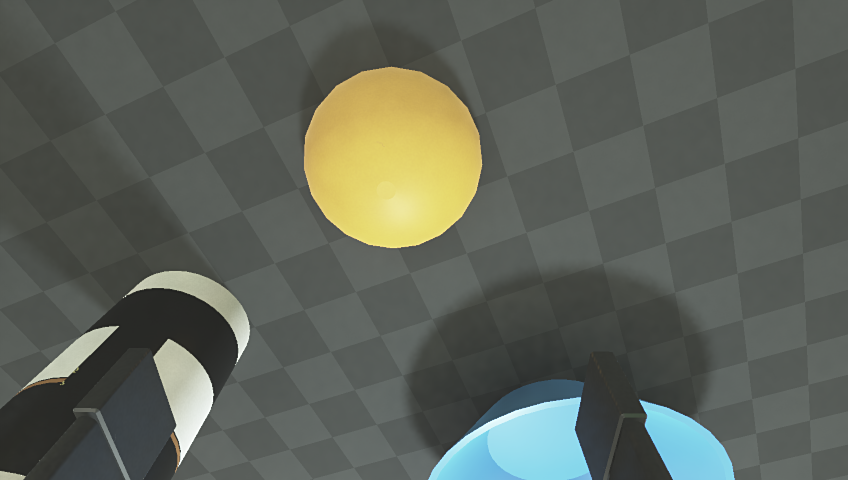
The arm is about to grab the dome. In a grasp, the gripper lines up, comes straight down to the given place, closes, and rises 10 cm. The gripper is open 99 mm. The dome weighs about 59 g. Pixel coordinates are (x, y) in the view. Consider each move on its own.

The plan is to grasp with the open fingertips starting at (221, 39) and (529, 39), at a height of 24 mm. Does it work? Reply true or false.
false

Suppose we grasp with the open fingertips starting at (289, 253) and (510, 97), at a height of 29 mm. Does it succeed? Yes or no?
No

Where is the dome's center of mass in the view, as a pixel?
(391, 170)

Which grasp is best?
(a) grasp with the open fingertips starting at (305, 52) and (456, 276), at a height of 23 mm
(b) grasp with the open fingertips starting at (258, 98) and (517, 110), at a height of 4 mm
(b)
